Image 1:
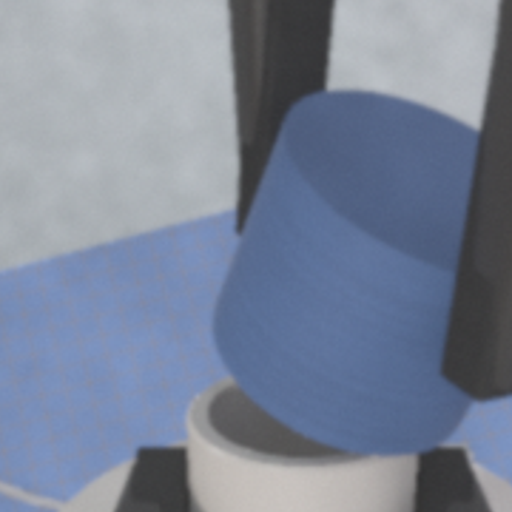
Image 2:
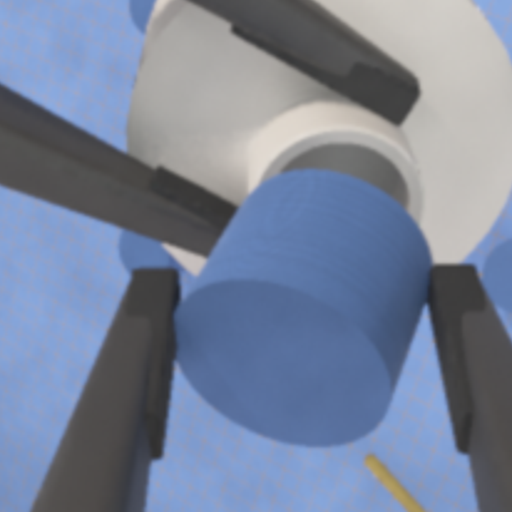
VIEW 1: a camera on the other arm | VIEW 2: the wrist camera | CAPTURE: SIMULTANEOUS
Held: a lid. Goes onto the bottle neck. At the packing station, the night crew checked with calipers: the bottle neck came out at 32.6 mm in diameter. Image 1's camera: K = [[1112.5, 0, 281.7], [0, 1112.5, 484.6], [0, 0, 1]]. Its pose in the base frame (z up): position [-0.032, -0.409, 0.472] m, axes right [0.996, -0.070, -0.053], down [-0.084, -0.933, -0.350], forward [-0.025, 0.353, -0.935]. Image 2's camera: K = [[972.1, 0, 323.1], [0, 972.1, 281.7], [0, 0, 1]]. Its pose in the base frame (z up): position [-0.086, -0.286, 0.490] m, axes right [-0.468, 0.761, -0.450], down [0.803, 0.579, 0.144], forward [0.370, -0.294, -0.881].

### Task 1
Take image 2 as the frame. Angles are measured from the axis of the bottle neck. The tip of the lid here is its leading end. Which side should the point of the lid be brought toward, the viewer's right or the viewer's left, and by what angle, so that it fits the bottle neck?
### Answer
The viewer's left, 24°
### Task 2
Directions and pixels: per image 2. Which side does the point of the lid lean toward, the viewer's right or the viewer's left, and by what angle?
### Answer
The viewer's right, 24°
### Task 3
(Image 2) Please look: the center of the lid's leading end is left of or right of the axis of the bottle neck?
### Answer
Left
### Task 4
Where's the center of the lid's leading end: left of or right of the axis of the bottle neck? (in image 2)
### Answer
Left
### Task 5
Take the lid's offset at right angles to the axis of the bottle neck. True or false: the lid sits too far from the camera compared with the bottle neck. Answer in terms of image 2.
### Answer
True
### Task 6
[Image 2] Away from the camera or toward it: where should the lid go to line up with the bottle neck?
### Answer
Toward it
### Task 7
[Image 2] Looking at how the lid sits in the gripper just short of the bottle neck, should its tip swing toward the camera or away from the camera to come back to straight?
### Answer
Its tip should swing 6° away from the camera.
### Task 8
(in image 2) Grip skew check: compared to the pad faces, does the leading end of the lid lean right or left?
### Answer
Right
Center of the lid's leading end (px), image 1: (341, 357)
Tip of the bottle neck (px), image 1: (302, 410)
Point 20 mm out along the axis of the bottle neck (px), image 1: (304, 274)
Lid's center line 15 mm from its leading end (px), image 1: (384, 271)
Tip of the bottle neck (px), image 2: (338, 209)
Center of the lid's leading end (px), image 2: (333, 254)
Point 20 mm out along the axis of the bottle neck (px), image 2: (349, 266)
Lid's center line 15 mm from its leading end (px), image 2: (306, 309)
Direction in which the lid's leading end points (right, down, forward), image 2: [0.31, -0.64, 0.70]
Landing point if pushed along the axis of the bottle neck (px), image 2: (329, 233)
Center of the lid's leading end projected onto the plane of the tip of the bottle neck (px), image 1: (339, 407)
